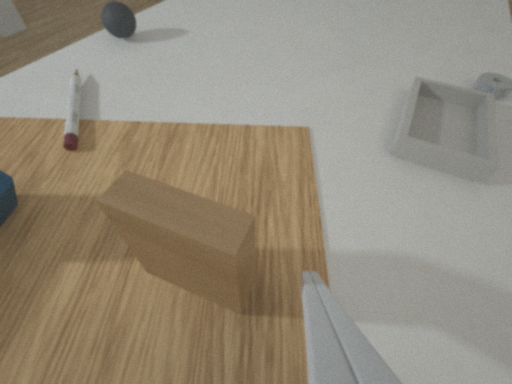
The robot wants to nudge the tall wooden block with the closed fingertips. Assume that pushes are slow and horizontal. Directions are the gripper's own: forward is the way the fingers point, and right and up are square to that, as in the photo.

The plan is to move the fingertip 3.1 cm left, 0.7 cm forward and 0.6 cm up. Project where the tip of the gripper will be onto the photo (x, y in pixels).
(245, 262)

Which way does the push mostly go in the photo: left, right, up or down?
left

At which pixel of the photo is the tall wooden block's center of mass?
(189, 249)

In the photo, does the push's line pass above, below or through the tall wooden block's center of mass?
Through it

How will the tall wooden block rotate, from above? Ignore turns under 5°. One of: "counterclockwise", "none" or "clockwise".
none

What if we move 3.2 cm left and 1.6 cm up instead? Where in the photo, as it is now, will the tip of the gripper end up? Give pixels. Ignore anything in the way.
(243, 248)

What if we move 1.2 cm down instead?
(307, 303)
